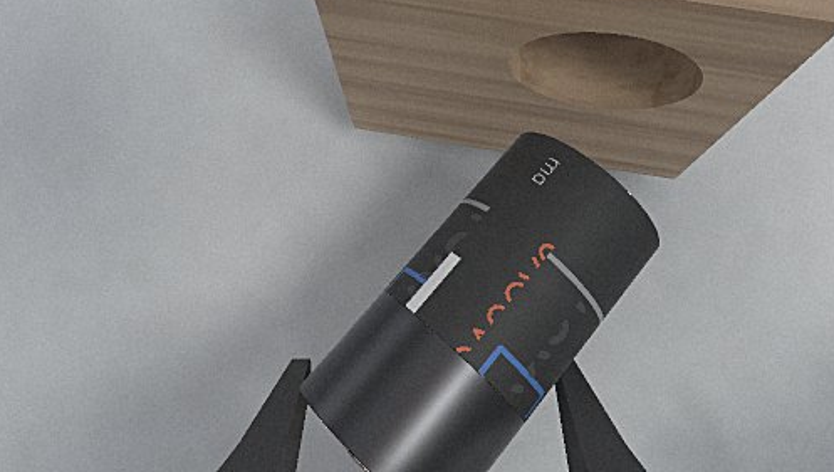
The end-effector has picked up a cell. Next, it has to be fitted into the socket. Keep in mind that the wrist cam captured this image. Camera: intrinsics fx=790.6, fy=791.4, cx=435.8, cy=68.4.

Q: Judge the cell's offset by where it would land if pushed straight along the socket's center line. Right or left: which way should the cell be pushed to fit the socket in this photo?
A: It should be pushed to the right.

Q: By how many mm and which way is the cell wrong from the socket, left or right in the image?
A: 1.0 mm left

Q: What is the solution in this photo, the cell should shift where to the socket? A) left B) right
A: B

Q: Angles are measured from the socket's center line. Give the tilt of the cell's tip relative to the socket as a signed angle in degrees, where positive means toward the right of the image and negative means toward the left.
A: +31°

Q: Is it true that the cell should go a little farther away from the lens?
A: No

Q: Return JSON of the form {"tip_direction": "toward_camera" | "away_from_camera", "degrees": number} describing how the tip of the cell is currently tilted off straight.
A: {"tip_direction": "away_from_camera", "degrees": 6}

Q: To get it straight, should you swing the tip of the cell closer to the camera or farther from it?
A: closer

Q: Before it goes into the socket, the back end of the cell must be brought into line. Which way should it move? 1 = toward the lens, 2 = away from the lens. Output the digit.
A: 2
